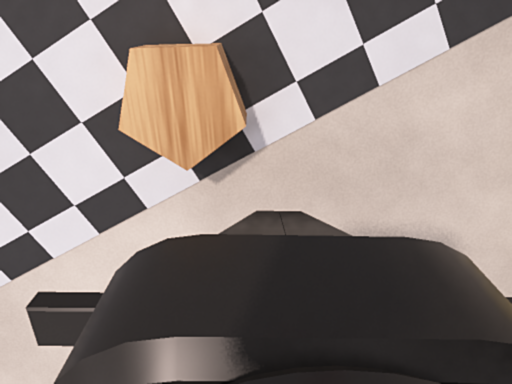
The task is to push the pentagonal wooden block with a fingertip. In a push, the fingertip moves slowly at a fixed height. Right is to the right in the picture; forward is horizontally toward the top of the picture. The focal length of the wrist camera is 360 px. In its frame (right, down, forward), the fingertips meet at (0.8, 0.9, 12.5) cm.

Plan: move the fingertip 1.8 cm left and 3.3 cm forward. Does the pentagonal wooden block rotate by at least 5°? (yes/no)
yes

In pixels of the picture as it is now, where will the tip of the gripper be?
(223, 123)

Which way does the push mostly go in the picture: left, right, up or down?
up
